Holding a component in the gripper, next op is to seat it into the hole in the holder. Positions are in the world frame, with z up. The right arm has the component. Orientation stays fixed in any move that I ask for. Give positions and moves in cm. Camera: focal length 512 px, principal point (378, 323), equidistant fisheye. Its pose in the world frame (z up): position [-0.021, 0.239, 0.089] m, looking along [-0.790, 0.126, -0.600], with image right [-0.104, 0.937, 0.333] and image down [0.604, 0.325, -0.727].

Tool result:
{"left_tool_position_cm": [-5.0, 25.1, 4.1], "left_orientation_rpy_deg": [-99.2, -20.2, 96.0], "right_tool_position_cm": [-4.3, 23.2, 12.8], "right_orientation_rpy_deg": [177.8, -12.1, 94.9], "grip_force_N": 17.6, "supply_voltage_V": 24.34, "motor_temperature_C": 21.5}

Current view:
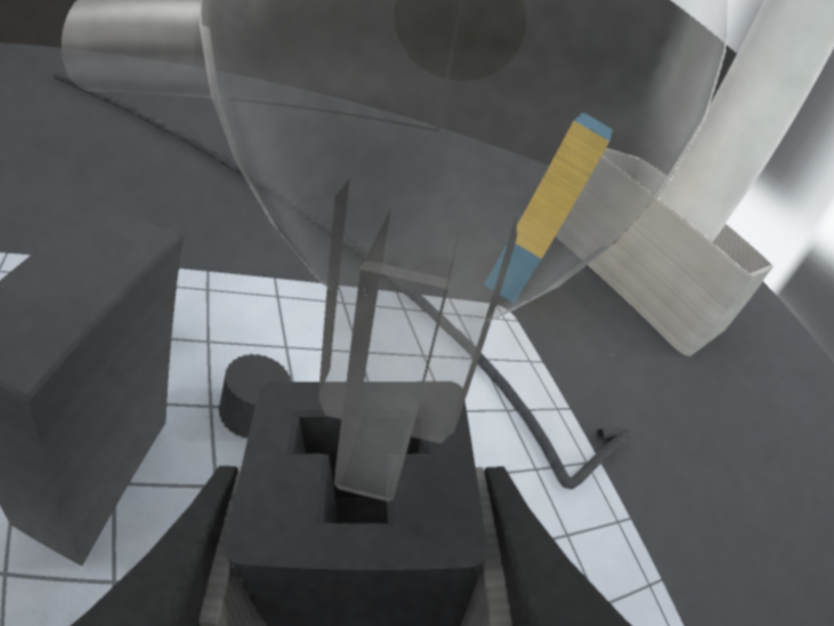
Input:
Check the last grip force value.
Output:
17.6 N

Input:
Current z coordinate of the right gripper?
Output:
12.8 cm

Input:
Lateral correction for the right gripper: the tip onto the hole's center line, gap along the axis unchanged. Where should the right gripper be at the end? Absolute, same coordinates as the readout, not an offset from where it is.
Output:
[-4.6, 23.0, 12.7]

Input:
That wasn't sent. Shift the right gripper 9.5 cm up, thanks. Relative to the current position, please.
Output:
[0.0, 0.0, 9.5]
